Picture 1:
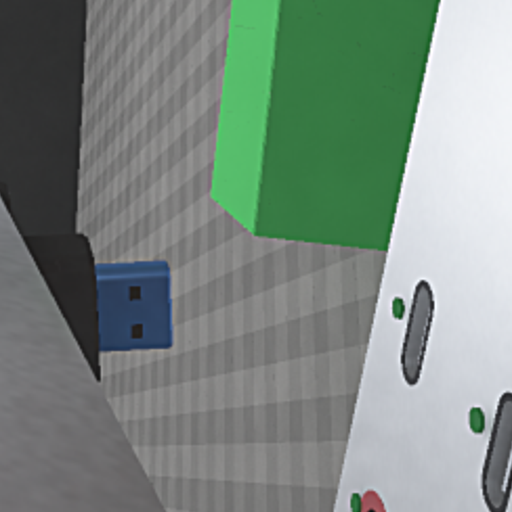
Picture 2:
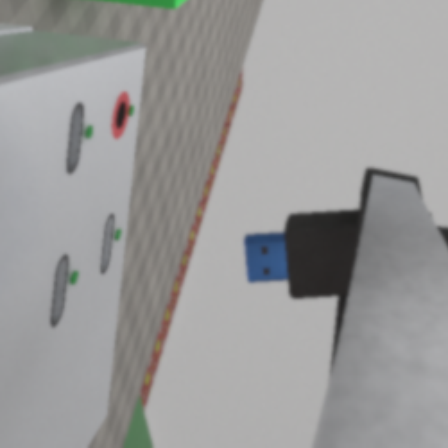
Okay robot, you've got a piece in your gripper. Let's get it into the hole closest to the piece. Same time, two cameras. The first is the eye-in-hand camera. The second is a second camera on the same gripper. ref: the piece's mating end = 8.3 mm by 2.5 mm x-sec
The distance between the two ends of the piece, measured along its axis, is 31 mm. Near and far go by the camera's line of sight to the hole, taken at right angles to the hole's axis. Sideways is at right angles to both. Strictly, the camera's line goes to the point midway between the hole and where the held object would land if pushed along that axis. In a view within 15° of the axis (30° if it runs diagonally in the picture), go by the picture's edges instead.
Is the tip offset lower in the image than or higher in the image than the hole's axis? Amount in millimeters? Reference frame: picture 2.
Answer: 0 mm
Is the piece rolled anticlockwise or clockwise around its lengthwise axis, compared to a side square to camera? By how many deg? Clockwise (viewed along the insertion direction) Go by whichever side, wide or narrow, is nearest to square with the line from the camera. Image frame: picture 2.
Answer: 26° anticlockwise
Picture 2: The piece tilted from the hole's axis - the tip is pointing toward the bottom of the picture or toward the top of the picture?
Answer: down
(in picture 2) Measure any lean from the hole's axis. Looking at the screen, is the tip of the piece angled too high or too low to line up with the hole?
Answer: Too low
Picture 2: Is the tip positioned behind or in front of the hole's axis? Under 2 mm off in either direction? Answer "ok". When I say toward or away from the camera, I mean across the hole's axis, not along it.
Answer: ok
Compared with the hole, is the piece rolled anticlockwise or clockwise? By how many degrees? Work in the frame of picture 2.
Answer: 5° anticlockwise
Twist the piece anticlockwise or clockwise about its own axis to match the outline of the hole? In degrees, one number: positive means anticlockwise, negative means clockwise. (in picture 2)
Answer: -5
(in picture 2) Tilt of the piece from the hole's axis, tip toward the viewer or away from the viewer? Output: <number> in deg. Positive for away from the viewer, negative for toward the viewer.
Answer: 4
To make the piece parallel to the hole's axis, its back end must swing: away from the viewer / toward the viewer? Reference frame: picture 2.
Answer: away
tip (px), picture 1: (169, 304)
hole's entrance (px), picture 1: (417, 332)
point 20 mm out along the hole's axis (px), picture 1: (202, 308)
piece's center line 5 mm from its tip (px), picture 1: (115, 307)
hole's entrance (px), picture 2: (107, 243)
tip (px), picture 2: (246, 258)
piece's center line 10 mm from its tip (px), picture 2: (306, 254)
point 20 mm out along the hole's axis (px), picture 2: (228, 257)
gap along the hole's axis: 23 mm
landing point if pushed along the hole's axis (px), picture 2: (107, 243)
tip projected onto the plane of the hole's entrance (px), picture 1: (416, 332)
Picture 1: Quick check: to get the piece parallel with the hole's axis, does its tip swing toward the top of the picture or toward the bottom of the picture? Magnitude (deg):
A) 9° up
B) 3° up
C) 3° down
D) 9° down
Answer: D
